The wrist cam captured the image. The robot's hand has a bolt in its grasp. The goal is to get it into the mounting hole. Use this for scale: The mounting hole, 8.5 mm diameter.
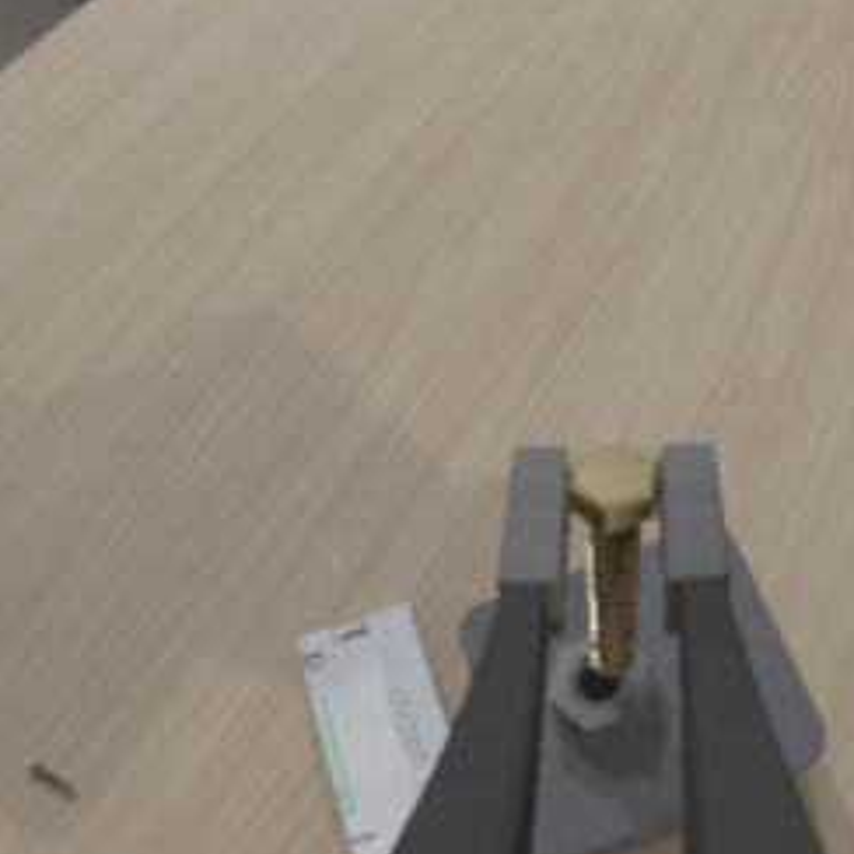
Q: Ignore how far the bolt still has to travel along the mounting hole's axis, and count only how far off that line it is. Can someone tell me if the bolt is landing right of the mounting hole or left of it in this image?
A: It's landing right of it.

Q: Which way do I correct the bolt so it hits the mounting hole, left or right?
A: left

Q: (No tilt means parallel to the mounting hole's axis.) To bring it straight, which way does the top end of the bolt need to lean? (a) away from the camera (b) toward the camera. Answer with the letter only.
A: b

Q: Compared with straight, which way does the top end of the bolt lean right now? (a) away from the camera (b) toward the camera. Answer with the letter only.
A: a

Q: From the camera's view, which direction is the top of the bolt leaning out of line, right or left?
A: Right

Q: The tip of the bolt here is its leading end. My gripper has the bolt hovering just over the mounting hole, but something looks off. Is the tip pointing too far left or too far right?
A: Too far left.

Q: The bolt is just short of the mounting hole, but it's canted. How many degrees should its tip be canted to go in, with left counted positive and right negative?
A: -9°
